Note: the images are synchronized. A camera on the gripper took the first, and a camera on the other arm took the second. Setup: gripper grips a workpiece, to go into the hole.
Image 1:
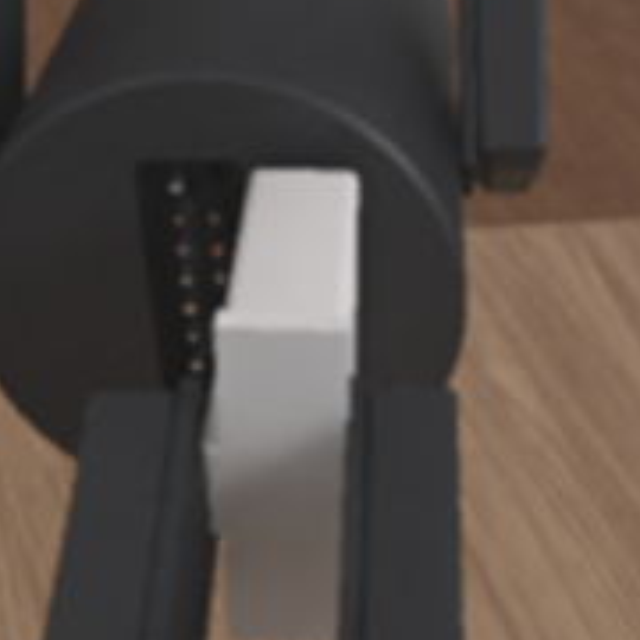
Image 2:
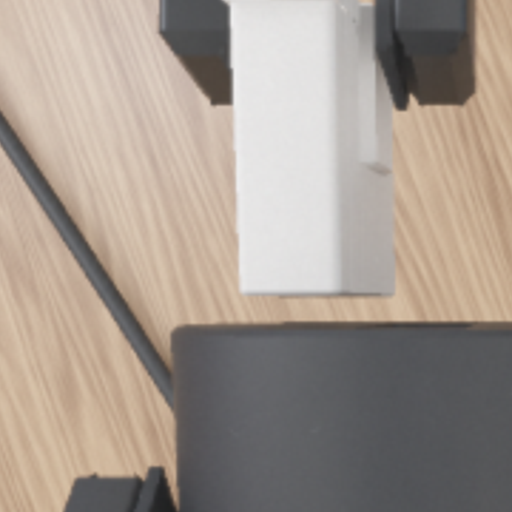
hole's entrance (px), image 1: (203,303)
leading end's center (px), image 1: (304,311)
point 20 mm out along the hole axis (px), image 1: (173,439)
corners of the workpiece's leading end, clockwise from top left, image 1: (251,167), (357,171), (352,440), (258,437)
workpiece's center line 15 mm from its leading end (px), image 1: (293,413)
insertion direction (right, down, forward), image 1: [0.01, -0.55, 0.84]
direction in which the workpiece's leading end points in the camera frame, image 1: [0.01, -0.55, 0.84]
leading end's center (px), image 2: (326,296)
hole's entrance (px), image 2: (425,324)
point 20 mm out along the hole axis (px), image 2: (422,103)
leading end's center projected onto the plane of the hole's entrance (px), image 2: (326,325)
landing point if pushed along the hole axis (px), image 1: (306,296)
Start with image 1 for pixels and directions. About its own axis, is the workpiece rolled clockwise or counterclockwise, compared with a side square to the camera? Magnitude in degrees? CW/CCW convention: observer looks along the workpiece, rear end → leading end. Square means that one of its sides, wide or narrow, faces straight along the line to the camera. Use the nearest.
6° counterclockwise
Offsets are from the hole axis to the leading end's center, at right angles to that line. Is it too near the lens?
Yes
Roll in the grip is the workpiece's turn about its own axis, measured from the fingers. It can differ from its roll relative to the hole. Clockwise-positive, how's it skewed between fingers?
+3°
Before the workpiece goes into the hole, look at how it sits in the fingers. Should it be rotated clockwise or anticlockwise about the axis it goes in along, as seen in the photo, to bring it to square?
It should be rotated anticlockwise.
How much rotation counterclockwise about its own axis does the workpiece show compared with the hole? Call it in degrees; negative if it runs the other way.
-3
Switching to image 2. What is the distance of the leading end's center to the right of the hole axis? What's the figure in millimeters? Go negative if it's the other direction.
-9.1
